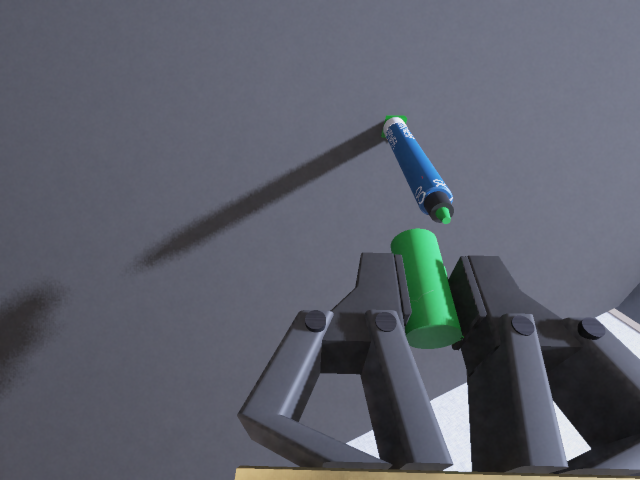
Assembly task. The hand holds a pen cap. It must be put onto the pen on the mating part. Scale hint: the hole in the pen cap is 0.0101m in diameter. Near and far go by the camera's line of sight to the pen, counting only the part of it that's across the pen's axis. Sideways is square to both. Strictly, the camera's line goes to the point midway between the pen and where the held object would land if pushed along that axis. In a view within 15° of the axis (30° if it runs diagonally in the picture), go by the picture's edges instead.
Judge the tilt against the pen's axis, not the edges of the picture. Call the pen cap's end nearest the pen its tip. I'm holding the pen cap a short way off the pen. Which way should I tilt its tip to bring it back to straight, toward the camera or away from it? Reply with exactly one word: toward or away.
away
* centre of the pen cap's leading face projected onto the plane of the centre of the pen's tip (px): (400, 210)
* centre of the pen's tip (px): (446, 220)
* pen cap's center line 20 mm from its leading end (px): (425, 300)
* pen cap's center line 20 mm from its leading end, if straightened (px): (429, 287)
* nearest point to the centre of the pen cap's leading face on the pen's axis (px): (465, 254)
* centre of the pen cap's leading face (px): (413, 243)

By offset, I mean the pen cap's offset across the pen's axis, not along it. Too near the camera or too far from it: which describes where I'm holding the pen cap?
Too near the camera.

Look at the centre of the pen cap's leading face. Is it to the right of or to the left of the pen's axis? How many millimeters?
left, 12.5 mm

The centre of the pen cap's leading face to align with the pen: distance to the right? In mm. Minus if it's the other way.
12.5

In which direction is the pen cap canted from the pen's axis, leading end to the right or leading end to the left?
right
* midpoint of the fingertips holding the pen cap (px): (421, 275)
